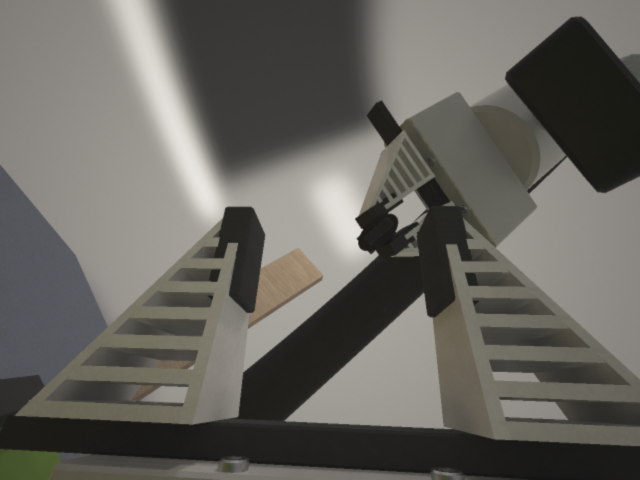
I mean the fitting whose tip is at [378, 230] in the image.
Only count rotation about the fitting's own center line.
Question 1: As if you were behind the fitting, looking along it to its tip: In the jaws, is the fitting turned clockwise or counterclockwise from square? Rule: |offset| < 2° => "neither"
Clockwise

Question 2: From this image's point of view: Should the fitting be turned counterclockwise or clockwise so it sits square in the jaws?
Clockwise

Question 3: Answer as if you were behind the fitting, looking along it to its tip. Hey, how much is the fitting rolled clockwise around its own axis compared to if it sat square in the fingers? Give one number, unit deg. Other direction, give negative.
9
